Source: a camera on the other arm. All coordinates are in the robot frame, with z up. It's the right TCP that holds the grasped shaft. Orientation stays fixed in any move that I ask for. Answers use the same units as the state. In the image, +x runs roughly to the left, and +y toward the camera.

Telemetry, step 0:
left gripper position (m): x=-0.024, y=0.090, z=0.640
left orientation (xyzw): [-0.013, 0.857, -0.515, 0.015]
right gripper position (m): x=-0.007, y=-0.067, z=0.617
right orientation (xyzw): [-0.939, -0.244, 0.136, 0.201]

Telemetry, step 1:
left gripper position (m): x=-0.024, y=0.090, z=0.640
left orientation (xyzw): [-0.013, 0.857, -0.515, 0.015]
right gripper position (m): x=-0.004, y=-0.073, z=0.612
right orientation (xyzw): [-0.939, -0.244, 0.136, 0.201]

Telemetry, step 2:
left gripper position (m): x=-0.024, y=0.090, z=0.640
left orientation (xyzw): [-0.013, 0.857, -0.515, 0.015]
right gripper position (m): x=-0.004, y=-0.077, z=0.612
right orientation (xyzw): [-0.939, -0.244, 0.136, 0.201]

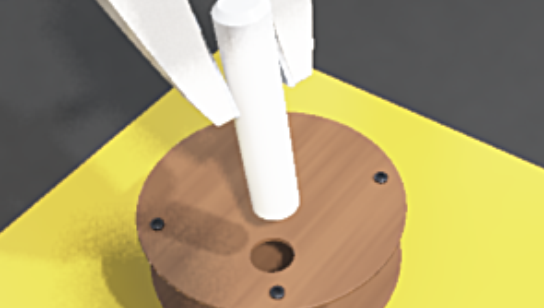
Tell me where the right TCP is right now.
x=-0.004, y=-0.077, z=0.612
